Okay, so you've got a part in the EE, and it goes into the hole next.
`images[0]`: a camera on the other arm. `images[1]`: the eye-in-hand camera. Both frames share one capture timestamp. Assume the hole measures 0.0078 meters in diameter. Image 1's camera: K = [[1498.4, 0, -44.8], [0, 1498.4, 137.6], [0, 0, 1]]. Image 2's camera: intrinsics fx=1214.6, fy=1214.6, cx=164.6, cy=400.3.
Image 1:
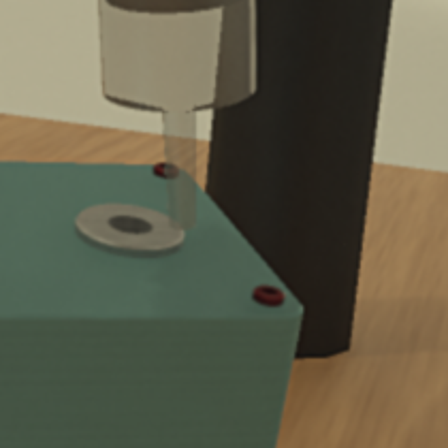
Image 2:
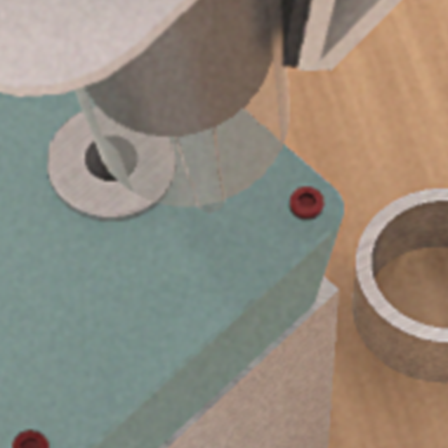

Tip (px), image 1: (182, 225)
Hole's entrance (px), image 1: (130, 224)
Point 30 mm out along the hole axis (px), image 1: (154, 58)
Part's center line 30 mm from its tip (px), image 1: (176, 44)
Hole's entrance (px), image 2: (111, 158)
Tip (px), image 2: (210, 198)
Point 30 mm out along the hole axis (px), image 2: (106, 28)
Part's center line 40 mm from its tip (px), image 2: (172, 35)
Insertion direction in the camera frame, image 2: [-0.02, 0.34, 0.94]
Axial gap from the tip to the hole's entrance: 7.8 mm
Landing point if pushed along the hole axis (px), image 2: (207, 226)
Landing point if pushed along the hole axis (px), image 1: (174, 269)
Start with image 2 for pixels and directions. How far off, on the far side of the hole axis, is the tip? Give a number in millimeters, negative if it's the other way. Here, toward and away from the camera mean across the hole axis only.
-10.6
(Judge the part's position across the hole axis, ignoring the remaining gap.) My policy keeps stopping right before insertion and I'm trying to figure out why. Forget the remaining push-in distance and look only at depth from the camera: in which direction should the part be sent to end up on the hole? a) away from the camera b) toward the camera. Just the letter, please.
a
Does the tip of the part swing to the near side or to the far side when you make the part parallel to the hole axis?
Near side
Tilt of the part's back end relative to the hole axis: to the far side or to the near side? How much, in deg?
Near side, 4°
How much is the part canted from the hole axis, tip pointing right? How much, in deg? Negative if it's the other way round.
9
